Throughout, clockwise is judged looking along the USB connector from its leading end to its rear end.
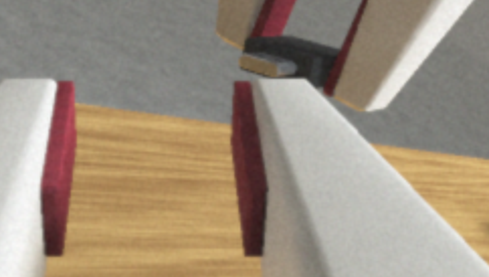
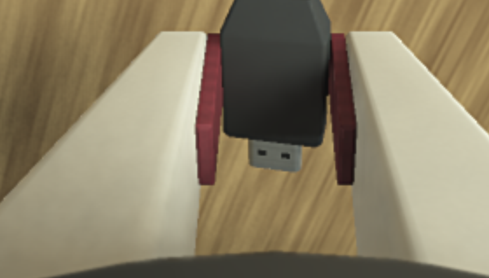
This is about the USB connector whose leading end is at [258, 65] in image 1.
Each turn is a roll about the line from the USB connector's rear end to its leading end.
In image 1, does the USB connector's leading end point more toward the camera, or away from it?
toward
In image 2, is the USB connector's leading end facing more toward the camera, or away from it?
away
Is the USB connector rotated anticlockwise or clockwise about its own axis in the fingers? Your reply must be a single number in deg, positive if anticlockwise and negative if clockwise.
10
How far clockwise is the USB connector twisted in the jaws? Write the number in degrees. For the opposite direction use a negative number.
-10
